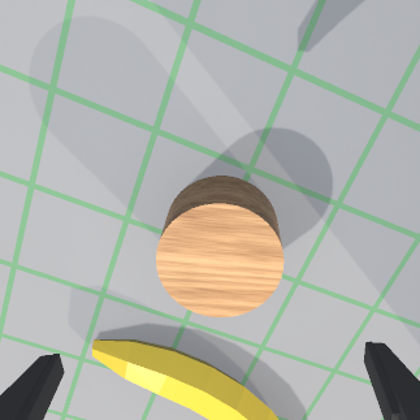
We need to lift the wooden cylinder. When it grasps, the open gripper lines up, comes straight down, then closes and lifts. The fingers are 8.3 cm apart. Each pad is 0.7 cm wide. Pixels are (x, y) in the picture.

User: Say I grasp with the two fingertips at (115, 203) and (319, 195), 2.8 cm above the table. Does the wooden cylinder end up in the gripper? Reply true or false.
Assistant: false
